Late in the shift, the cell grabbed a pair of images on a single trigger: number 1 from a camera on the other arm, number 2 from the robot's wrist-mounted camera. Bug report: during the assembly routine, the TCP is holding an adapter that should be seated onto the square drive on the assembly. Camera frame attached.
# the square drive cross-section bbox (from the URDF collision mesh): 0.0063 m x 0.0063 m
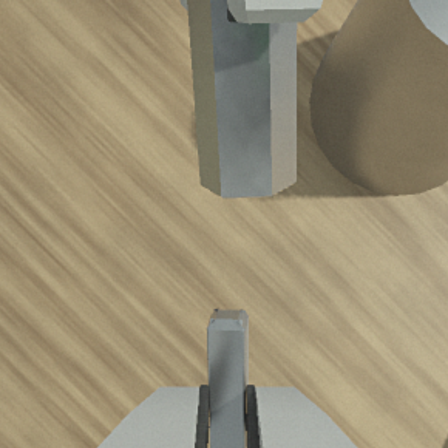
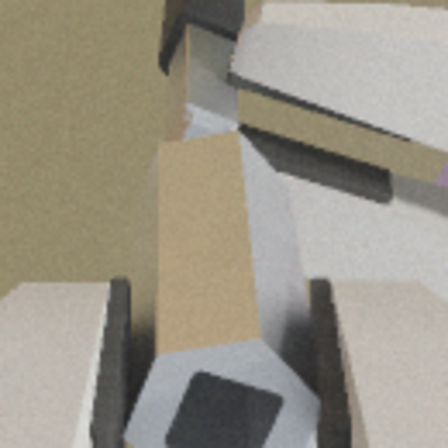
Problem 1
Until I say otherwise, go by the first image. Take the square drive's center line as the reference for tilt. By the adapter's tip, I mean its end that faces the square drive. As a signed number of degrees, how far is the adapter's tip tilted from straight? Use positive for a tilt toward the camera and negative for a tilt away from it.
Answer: -3°
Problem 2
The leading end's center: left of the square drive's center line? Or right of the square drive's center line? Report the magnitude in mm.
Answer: Right, 3 mm
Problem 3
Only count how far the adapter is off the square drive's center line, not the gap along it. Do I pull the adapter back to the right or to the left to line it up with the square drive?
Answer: left
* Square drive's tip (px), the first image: (228, 314)
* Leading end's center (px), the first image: (248, 185)
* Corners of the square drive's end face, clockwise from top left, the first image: (214, 307), (245, 308), (242, 321), (210, 320)
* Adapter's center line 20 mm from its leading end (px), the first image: (243, 35)
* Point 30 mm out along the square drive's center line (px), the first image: (226, 121)
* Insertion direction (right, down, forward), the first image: [0.01, 0.87, 0.49]
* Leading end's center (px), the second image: (210, 197)
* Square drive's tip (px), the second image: (199, 144)
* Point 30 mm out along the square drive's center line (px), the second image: (196, 271)
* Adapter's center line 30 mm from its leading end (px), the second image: (221, 380)
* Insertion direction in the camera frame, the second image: [0.02, -0.42, 0.91]
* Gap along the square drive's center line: 21 mm
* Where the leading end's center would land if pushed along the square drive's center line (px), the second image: (211, 117)
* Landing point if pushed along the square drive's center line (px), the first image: (247, 314)
